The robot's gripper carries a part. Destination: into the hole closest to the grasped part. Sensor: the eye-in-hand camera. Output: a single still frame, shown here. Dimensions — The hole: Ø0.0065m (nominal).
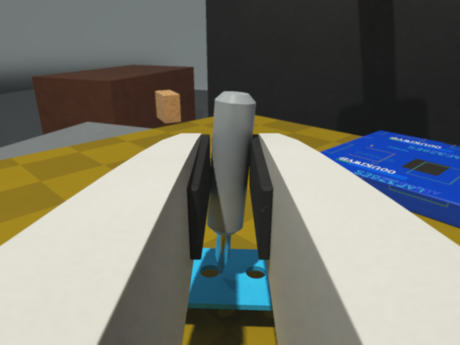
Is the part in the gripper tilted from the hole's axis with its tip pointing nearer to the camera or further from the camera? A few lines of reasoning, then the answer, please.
Tip at (220, 273)
50 mm back along its center line: (234, 115)
If it were straight, that would be at (219, 116)
The difference has a component of 1.3 px further from the camera
At about 0.82 px/mm, that's 1.3 / 0.82 = 1.6 mm
Its rear end leans asin(1.6 / 50) = 2° that way, so its tip points nearer to the camera
Final answer: nearer
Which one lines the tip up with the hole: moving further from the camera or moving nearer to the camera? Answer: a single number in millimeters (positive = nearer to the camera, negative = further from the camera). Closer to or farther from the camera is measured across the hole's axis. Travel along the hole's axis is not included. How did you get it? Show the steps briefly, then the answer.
Tip at (220, 273), hole at (210, 271)
Gap along the axis ≈ 1.4 mm
Pushed straight in, it lands at (221, 276)
Its miss has a component of 6.3 px nearer to the camera
Scale that way ≈ 1.97 px/mm
Offset = 6.3 / 1.97 = 3.2 mm
Final answer: -3.2
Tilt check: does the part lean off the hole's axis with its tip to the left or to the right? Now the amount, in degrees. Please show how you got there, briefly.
Tip at (220, 273)
50 mm back along its center line: (234, 115)
If it were straight, that would be at (219, 116)
The difference has a component of 15.3 px to the right
At about 3.76 px/mm, that's 15.3 / 3.76 = 4.1 mm
Its rear end leans asin(4.1 / 50) = 5° that way, so its tip points to the left
Final answer: left, 5°
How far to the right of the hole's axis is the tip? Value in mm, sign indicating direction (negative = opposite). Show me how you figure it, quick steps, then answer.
Tip at (220, 273), hole at (210, 271)
Gap along the axis ≈ 1.4 mm
Pushed straight in, it lands at (221, 276)
Its miss has a component of 10.9 px to the right
Scale that way ≈ 3.13 px/mm
Offset = 10.9 / 3.13 = 3.5 mm
Final answer: 3.5
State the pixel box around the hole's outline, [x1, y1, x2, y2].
[199, 264, 220, 277]
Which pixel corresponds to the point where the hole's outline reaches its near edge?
(210, 277)
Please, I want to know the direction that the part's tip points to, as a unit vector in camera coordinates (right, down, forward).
[-0.08, 0.94, 0.33]
